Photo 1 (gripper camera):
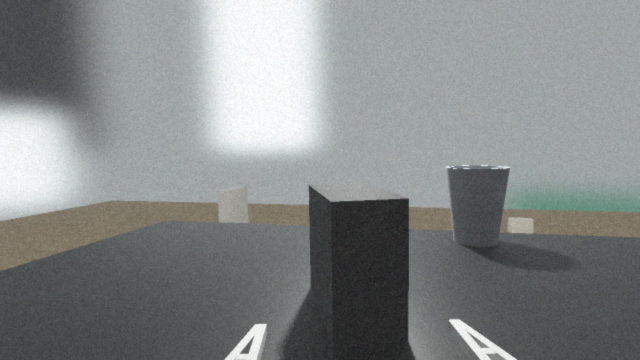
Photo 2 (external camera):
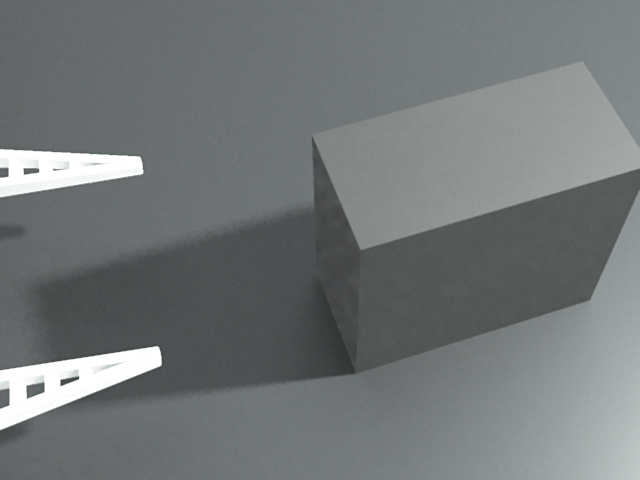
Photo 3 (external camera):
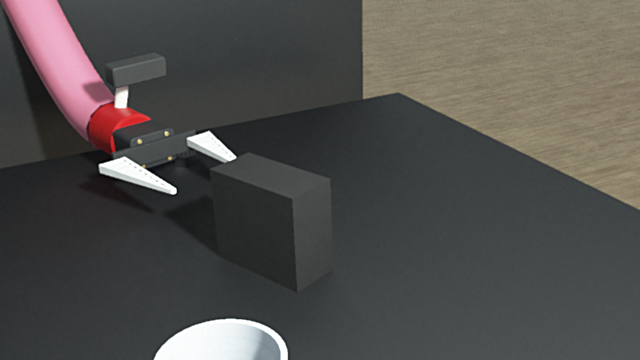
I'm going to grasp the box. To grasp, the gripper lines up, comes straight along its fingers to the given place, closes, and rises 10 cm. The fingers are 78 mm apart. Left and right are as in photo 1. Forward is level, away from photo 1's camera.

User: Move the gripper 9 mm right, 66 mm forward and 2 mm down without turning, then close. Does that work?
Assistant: No.
